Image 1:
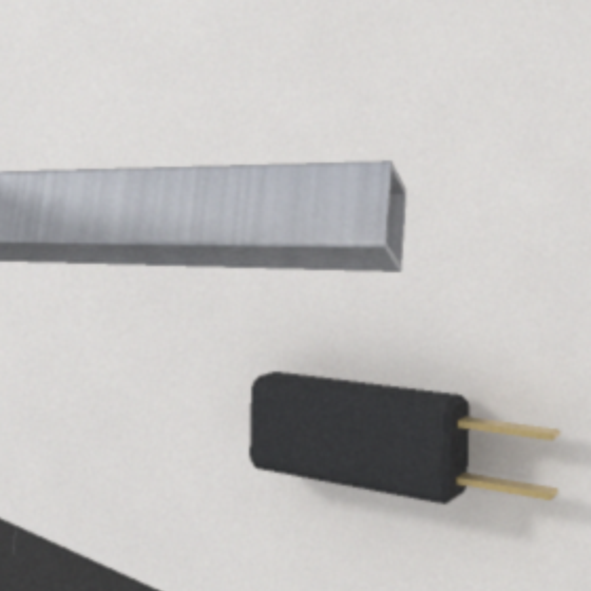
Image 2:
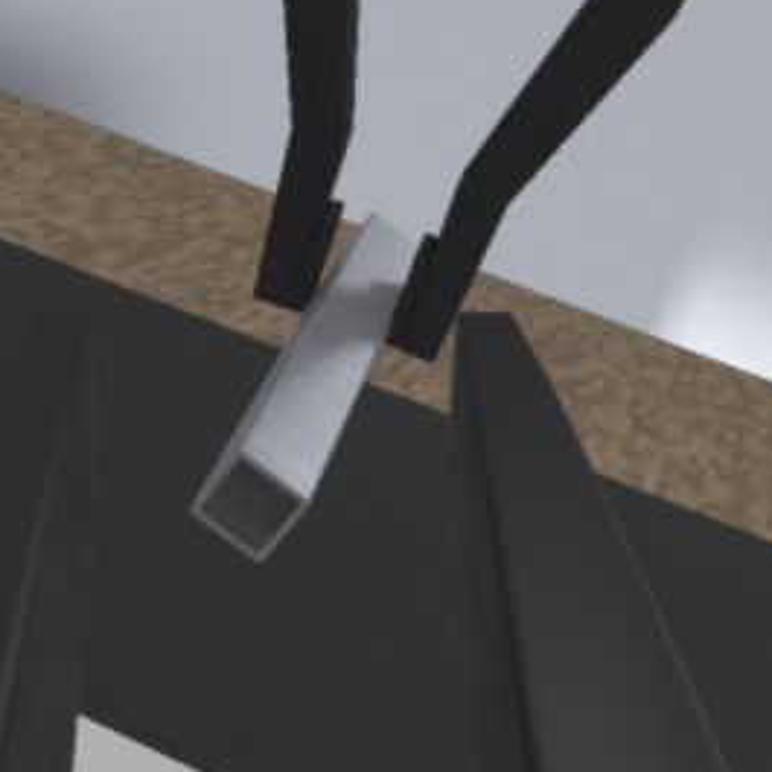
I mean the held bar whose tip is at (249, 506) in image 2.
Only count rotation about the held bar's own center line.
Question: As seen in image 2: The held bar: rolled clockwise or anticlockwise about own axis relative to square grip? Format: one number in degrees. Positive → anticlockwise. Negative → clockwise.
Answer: -18
